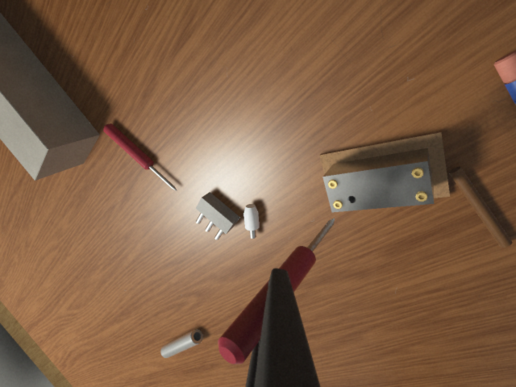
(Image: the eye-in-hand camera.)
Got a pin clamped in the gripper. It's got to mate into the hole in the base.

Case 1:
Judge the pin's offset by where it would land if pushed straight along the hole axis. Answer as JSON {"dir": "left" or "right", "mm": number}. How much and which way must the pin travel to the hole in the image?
{"dir": "right", "mm": 3.8}
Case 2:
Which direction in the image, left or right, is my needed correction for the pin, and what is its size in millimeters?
Right, 3.8 mm
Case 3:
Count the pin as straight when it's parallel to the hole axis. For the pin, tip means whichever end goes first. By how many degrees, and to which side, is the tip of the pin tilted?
6° to the right
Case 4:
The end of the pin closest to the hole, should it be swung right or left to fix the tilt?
It should be swung left.
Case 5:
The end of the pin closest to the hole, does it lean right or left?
It leans right.
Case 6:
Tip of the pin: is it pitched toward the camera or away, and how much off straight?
Toward, 5°
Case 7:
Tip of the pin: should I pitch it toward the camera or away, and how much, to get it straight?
Away, 5°
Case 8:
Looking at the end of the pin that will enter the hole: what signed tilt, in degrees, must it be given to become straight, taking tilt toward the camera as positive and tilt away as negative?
-5°
